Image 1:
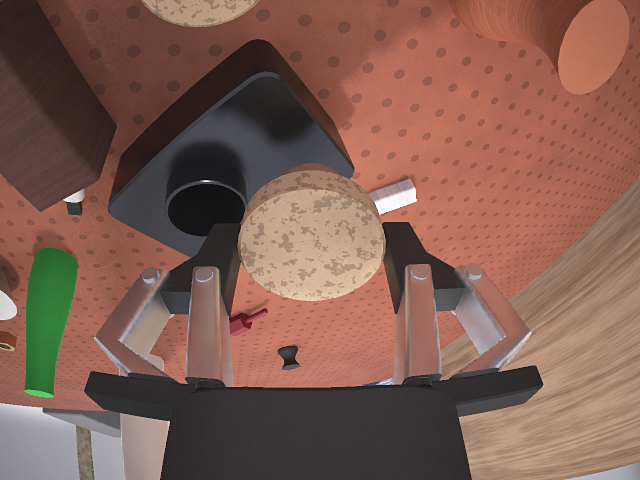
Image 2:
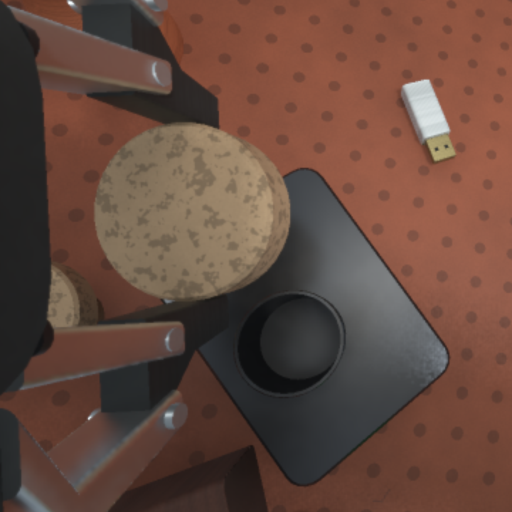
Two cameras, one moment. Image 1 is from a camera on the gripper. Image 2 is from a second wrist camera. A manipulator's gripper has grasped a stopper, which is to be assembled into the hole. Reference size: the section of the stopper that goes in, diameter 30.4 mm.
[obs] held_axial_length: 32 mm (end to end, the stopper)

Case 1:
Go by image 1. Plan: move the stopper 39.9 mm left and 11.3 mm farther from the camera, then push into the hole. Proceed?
Not yet. Tilt the stopper's tail end 12° right and 14° farther from the camera, pivoting on its leading end. Then make that move, and push it straight in.
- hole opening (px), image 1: x=206, y=212
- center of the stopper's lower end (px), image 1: x=311, y=194
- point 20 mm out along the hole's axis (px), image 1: x=207, y=254
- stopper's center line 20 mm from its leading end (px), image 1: x=311, y=229
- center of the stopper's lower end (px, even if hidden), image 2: x=250, y=215
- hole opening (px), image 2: x=290, y=342
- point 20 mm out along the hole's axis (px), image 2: x=279, y=346
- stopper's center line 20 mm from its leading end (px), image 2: x=211, y=213
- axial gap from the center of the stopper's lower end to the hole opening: 9.0 mm
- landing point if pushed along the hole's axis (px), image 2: x=257, y=222
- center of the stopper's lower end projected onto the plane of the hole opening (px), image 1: x=306, y=177
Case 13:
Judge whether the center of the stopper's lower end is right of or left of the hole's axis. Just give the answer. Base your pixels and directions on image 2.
left
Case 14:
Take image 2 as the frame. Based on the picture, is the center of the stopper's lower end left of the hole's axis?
yes
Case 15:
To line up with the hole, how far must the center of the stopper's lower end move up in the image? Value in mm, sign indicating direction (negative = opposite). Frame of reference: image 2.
-39.1
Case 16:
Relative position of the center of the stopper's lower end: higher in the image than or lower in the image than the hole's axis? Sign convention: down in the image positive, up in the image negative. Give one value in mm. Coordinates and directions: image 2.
-39.1
